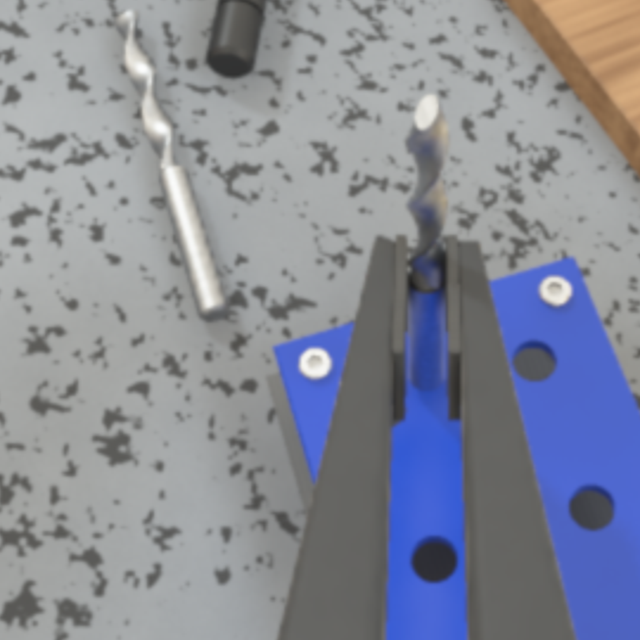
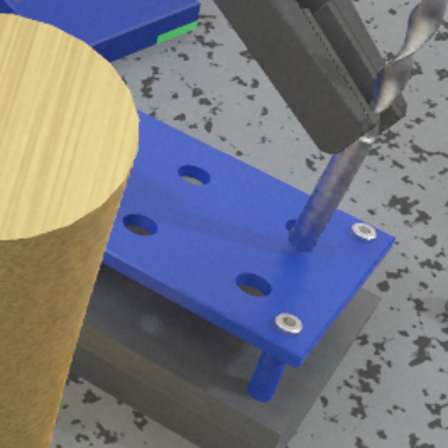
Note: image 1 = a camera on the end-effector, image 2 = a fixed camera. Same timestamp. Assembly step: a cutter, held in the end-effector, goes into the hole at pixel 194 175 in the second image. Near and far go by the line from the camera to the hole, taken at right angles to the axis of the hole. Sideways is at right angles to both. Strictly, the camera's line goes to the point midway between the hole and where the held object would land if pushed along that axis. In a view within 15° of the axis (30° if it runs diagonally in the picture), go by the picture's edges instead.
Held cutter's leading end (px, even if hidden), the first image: (426, 377)
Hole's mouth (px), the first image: (434, 559)
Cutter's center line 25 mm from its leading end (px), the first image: (426, 292)
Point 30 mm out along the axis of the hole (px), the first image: (433, 495)
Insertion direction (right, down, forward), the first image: [0.01, 0.49, 0.87]
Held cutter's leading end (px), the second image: (300, 244)
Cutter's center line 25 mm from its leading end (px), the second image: (352, 149)
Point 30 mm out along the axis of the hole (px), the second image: (236, 52)
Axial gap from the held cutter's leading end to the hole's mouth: 2 mm
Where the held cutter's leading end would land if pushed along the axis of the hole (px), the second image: (297, 250)
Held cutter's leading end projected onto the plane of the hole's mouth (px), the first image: (426, 381)

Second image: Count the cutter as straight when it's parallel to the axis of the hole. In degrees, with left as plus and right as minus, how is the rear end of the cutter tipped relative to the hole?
-5.1°

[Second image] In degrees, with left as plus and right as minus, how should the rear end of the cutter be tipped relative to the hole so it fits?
+5.1°

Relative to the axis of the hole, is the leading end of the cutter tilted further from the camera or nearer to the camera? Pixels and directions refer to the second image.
Further

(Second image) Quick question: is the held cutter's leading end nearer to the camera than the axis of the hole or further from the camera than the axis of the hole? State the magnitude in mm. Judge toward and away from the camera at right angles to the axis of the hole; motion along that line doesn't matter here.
13 mm nearer

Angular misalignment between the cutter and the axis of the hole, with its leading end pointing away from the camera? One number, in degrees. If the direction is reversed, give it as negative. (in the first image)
-6.2

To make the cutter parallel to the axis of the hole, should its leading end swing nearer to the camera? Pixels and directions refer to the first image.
No
